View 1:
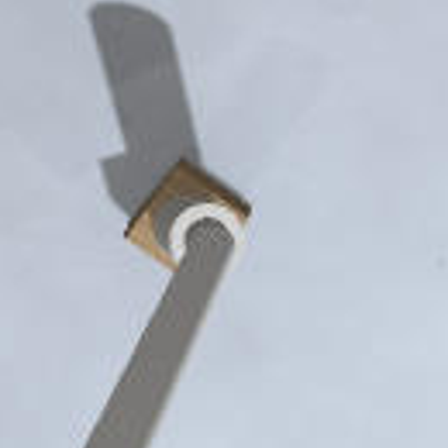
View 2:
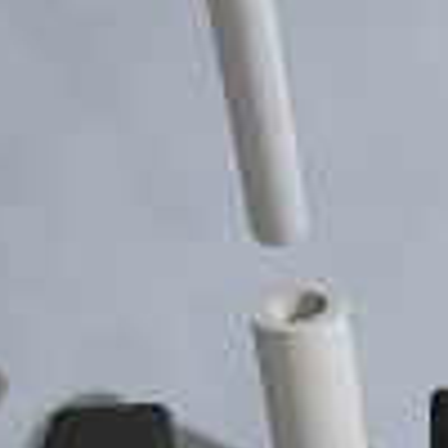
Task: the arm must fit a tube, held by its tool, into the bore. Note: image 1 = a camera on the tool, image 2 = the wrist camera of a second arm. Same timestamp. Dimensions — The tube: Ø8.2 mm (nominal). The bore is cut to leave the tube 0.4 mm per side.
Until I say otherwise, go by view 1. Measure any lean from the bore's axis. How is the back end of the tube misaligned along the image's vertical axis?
Tilted down
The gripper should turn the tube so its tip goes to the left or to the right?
So the tip goes to the left.
